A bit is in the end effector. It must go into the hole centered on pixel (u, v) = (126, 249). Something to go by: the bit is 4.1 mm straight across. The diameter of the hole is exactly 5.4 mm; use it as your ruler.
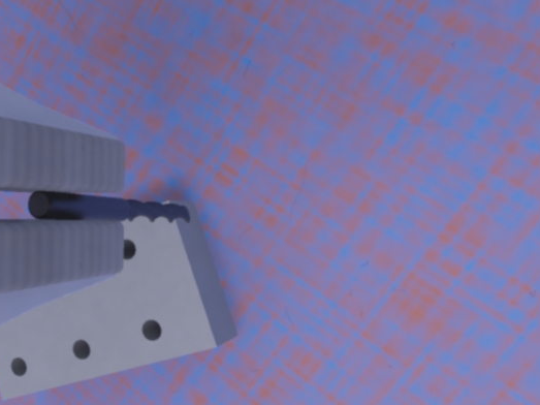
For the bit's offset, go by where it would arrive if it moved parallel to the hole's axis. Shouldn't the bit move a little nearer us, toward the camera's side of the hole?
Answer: No

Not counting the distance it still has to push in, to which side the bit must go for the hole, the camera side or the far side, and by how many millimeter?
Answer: To the far side, 25 mm.

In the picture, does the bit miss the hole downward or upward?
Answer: It misses upward in the picture.

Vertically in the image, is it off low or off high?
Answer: High

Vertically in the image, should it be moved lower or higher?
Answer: Lower
